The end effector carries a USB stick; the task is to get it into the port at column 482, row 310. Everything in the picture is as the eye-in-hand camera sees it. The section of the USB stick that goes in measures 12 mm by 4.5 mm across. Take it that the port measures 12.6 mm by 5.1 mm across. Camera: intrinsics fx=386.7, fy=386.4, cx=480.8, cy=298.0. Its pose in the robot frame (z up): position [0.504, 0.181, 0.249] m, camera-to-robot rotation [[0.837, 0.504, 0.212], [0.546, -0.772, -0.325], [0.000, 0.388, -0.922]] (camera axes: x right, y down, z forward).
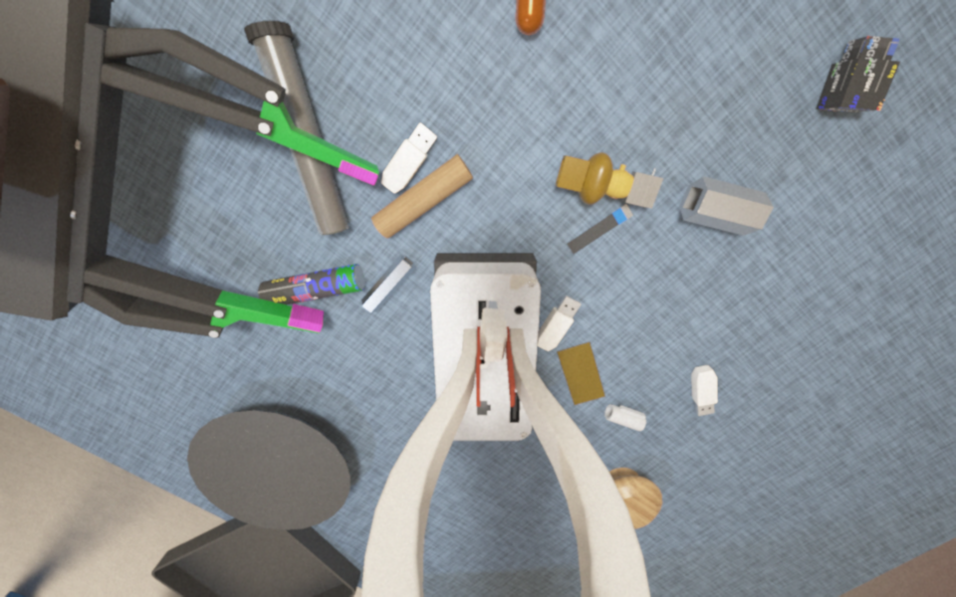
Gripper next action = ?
Roll the USB stick 6° anticlockwise, as seen from its rear end. Move the USB stick 5.2 mm to the left and 9.0 mm away from the viewer. Then slide it straight in.
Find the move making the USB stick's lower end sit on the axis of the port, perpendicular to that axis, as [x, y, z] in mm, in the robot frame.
[0.9, -10.4, 0.0]
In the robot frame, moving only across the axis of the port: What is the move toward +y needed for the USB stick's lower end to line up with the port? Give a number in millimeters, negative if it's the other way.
-10.4
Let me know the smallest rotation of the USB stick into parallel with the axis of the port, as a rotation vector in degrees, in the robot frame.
[0, 0, 0]
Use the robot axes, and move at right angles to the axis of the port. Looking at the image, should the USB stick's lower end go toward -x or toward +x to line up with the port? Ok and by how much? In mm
0.9 mm +x
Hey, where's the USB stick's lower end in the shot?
x=491, y=311
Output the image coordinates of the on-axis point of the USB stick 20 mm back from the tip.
x=492, y=328
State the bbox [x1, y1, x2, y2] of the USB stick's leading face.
[486, 300, 497, 321]
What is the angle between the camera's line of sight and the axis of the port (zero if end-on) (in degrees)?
25
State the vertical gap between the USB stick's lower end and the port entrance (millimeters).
21.2
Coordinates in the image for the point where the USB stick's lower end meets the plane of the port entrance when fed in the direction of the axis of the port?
x=490, y=295
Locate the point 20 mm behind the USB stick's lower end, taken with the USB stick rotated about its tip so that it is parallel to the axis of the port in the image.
x=492, y=328
